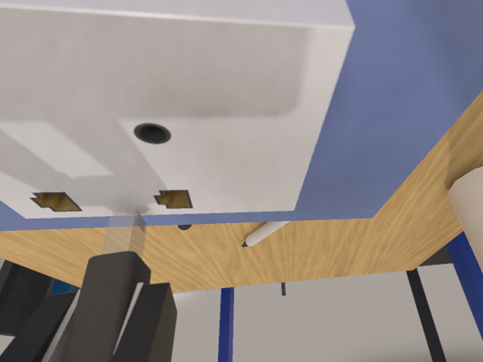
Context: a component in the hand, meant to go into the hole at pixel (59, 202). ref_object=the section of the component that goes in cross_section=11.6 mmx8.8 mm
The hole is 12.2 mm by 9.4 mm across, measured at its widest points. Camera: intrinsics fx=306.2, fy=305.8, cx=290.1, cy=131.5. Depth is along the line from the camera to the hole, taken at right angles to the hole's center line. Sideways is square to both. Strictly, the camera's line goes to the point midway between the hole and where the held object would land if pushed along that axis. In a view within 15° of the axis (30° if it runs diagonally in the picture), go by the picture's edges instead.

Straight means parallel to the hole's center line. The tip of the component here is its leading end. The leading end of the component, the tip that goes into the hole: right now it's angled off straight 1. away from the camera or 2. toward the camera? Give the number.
1

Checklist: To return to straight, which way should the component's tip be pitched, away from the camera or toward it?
The tip should be pitched 6.5° toward the camera.

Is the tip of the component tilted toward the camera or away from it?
away

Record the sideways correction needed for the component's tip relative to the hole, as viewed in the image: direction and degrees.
Right, 1.7°

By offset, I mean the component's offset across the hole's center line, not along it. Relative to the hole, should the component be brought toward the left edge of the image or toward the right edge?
It should be brought toward the left edge.
